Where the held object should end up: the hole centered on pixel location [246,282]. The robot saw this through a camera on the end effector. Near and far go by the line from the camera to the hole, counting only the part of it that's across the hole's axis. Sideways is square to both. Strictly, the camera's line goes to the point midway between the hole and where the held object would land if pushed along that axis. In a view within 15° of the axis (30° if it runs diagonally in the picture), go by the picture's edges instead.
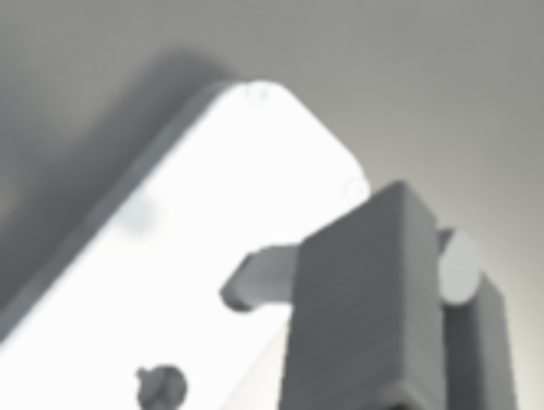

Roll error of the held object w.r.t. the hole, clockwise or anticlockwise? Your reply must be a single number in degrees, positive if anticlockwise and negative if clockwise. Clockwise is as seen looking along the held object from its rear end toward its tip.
-2
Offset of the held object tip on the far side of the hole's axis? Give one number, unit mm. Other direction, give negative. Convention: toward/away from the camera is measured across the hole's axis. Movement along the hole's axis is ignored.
-8.0
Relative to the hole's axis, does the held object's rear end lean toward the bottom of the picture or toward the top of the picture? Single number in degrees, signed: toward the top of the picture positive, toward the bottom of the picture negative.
10
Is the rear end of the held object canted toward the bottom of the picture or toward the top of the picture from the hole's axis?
Up
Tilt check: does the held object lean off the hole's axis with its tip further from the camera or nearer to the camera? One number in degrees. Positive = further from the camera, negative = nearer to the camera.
-9
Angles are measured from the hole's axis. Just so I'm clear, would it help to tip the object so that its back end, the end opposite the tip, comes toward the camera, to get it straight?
Yes
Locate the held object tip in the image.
(257, 274)
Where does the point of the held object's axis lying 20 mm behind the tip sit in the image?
(334, 271)
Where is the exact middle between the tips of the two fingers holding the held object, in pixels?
(403, 269)
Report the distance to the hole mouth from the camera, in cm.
20.5 cm
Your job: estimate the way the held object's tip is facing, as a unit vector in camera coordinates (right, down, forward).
[-0.68, 0.23, 0.70]
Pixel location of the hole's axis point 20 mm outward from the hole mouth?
(293, 296)
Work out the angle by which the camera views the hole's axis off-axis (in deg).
24
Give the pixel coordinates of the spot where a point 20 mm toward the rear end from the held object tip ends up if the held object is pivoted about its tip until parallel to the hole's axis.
(311, 289)
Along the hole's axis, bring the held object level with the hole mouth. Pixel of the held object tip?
(211, 262)
